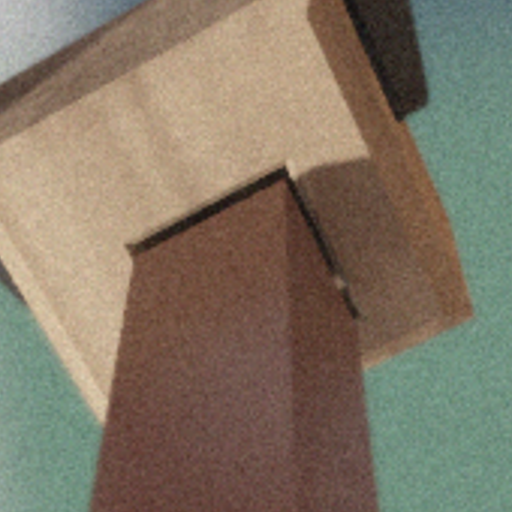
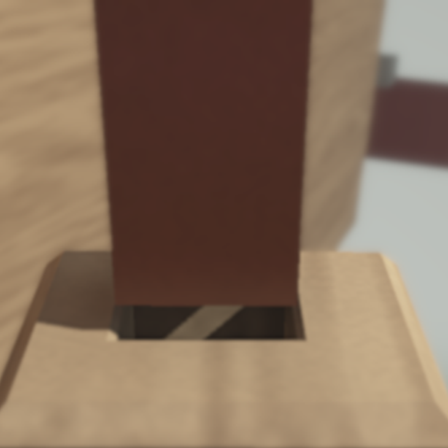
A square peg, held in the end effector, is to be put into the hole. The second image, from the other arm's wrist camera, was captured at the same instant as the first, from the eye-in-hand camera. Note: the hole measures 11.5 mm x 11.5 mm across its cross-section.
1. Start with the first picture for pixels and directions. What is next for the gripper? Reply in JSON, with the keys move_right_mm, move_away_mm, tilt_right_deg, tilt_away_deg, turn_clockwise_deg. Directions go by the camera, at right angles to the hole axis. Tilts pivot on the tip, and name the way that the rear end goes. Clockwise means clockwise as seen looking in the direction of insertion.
{"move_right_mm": 0.0, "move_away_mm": 0.1, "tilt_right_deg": 0, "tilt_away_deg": 0, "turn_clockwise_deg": 0}
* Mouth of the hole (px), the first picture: (247, 283)
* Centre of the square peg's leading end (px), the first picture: (247, 293)
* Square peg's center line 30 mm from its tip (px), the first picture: (243, 493)
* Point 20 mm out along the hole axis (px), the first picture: (244, 402)
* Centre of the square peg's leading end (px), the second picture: (207, 268)
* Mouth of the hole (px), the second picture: (207, 297)
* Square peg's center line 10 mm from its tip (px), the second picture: (206, 112)
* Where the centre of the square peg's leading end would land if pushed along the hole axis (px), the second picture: (207, 298)
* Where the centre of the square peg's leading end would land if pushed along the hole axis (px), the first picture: (247, 282)
